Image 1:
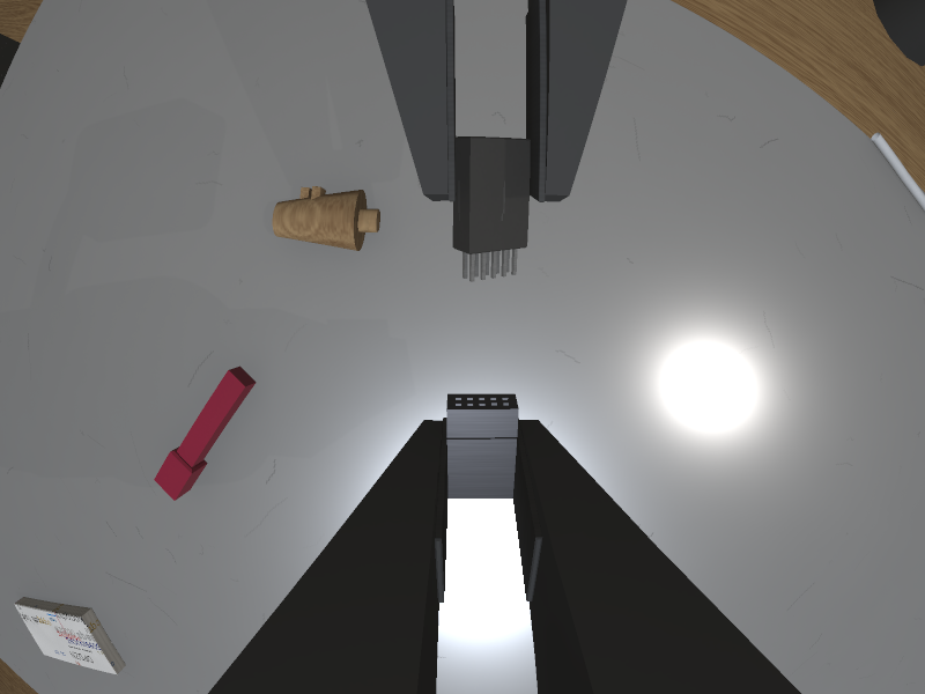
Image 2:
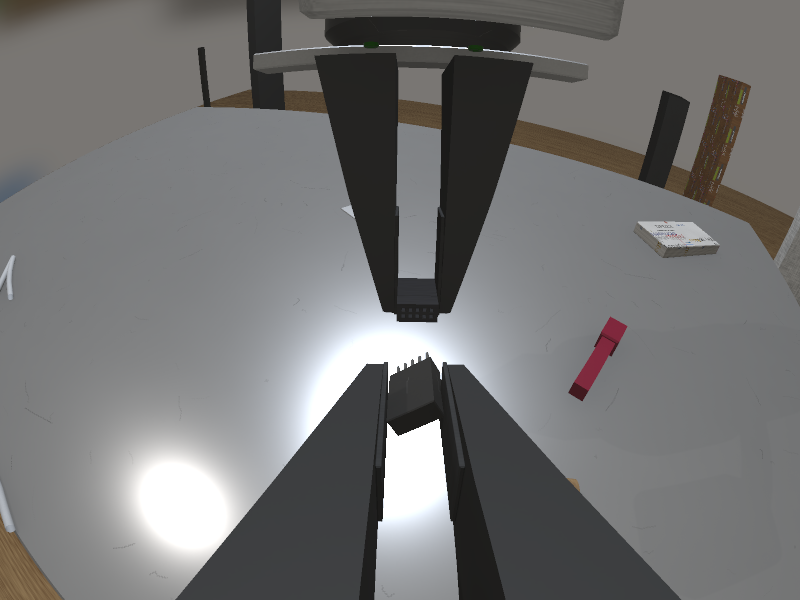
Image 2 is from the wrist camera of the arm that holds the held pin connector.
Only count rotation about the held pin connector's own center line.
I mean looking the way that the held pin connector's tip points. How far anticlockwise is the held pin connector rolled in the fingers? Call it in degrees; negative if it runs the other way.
31
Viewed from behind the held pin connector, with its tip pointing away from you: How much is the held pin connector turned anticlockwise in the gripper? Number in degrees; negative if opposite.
31
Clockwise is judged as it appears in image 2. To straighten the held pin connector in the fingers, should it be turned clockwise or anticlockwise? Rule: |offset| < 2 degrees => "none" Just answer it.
clockwise
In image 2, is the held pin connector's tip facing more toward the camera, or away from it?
away
